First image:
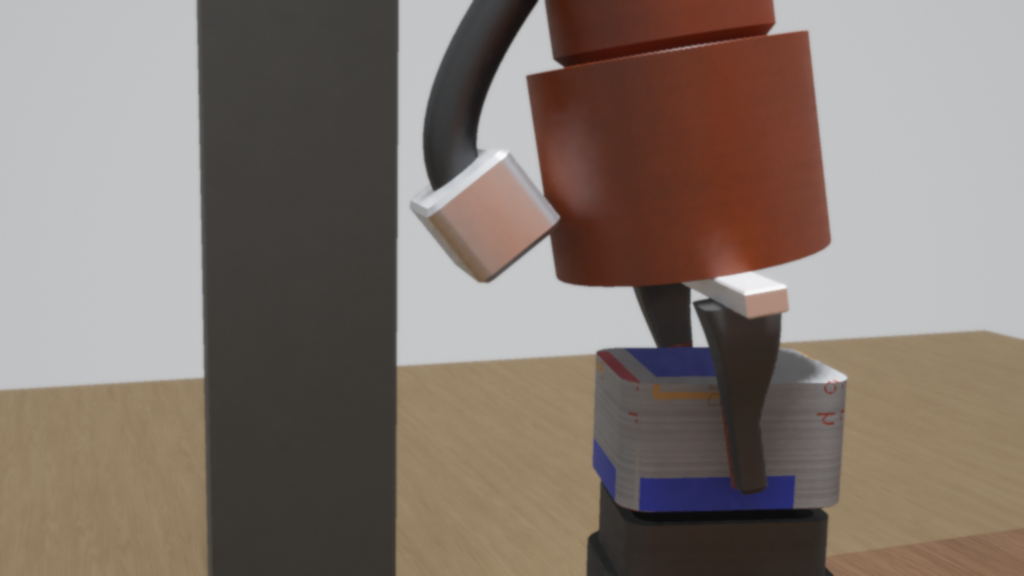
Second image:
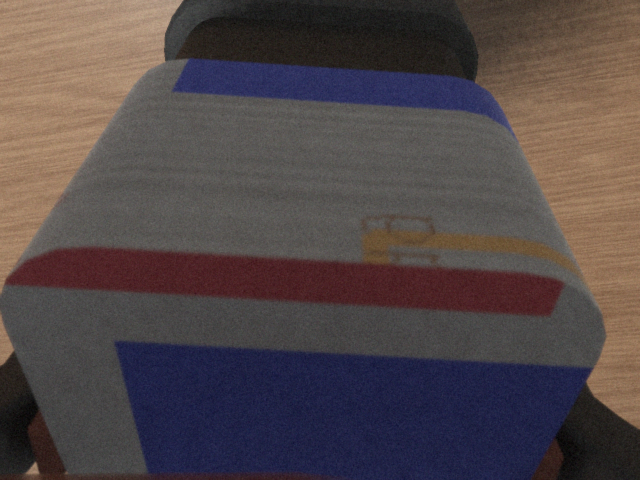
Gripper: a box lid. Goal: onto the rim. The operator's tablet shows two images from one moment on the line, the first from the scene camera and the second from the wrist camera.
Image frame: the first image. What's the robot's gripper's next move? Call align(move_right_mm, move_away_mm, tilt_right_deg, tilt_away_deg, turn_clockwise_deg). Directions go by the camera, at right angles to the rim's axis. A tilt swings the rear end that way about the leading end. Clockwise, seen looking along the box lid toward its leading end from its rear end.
align(0.0, 0.0, 0, 0, 0)

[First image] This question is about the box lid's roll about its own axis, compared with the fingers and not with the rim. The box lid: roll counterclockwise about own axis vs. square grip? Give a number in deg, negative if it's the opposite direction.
0

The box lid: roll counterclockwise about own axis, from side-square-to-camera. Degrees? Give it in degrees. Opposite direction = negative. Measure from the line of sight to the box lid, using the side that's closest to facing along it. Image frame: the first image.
18
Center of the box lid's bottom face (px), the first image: (710, 482)
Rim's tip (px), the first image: (709, 497)
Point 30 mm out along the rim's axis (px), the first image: (714, 390)
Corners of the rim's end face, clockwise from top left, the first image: (596, 476), (779, 472), (836, 521), (628, 526)
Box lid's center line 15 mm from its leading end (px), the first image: (713, 428)
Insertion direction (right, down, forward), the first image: [-0.02, 0.99, 0.15]
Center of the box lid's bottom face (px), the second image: (309, 264)
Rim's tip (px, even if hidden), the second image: (310, 245)
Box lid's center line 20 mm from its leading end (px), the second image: (302, 377)
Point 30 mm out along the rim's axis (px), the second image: (299, 419)
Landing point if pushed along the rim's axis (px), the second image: (310, 245)
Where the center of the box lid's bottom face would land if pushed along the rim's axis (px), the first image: (709, 497)
